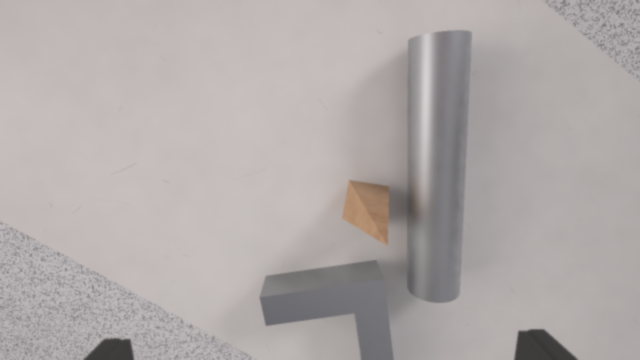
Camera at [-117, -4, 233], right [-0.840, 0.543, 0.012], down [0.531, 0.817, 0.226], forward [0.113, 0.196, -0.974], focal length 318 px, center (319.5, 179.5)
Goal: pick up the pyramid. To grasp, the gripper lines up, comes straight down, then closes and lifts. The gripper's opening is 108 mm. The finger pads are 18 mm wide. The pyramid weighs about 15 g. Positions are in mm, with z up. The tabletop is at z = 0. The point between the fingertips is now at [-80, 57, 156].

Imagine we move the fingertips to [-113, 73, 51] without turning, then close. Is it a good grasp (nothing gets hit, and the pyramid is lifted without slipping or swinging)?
Yes
